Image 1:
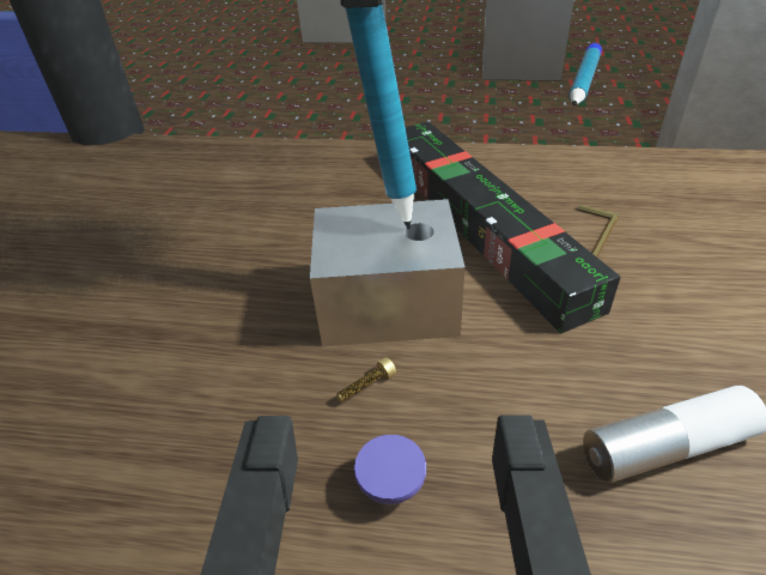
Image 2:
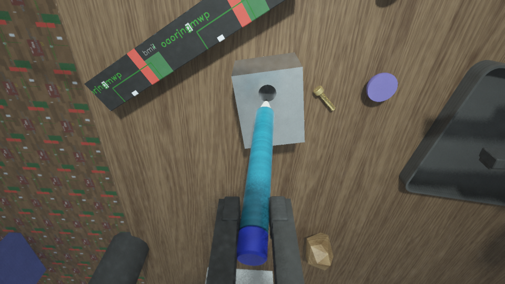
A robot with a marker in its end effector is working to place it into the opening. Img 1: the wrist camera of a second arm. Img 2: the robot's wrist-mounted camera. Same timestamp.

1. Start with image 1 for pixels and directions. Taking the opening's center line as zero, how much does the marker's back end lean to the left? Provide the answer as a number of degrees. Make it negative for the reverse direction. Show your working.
Leading end at [408, 228]
50 mm back along its center line: [388, 130]
If it were straight, that would be at [406, 133]
The difference has a component of 17.7 px to the left
At about 2.3 px/mm, that's 17.7 / 2.3 = 7.7 mm
Its back end leans asin(7.7 / 50) = 9° that way, so its leading end points to the right
So: +9
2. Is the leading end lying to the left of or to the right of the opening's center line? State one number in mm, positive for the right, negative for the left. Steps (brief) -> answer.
Leading end at [408, 228], opening at [419, 231]
Gap along the axis ≈ 1.4 mm
Pushed straight in, it lands at [408, 230]
Its miss has a component of 10.2 px to the left
Scale that way ≈ 2.03 px/mm
Offset = 10.2 / 2.03 = 5.0 mm
So: -5.0
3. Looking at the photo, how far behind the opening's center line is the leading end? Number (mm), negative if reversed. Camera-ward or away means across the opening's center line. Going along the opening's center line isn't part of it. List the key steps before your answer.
Image 1: leading end at [408, 228], opening at [419, 231]
Image 2: leading end at [266, 99], opening at [267, 93]
Let g be the gap along the axis, d the offset away from image 1's camera, and s the offset to the right in image 1
s ≈ -5.0 mm
In image 1 it looks 1.7 mm out along the axis: 0.81 g + 0.59 d + 0.01 s = 1.7
In image 2 it looks -1.4 mm across the axis (right is positive): -1.0 d + 0.09 s = -1.4
Solving: g = 1.5 mm, d = 1.0 mm
So: +1.0
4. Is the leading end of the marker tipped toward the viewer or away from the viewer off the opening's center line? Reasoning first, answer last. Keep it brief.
Leading end at [408, 228]
50 mm back along its center line: [388, 130]
If it were straight, that would be at [406, 133]
The difference has a component of 5.2 px away from the viewer
At about 1.06 px/mm, that's 5.2 / 1.06 = 4.9 mm
Its back end leans asin(4.9 / 50) = 6° that way, so its leading end points toward the viewer
So: Toward
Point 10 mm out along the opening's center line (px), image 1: [418, 214]
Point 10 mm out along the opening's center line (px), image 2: [267, 98]
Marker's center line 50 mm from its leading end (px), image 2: [262, 139]
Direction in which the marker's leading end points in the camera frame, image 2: [0.09, -0.67, 0.74]
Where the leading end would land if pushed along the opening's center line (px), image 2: [266, 99]
